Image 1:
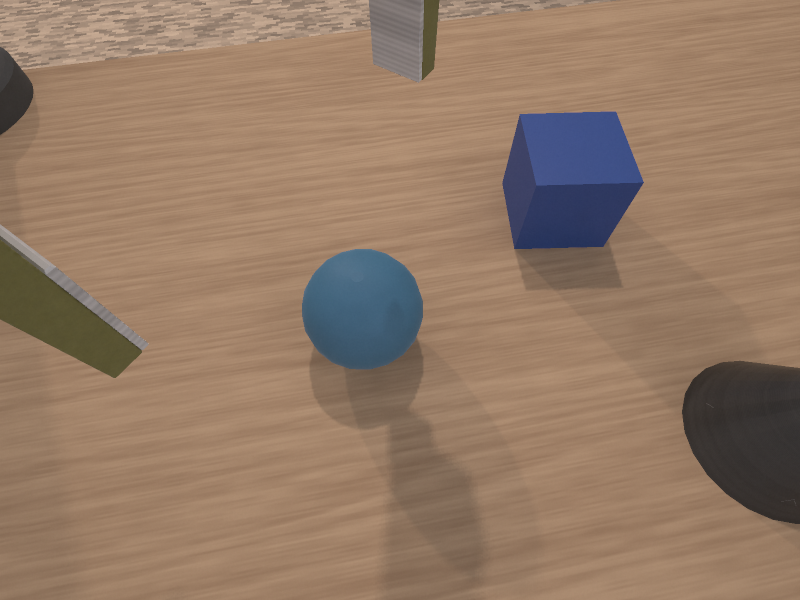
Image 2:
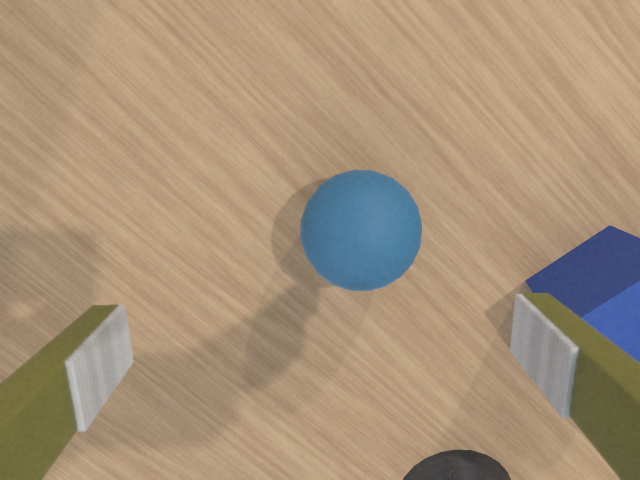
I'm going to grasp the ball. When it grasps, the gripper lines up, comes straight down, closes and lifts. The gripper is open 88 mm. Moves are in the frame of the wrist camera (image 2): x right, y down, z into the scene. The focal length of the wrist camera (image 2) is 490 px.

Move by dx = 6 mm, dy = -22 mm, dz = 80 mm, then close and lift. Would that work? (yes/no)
yes

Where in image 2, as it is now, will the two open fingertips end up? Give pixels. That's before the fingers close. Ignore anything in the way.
(223, 239) and (447, 233)

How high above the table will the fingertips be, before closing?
28 mm
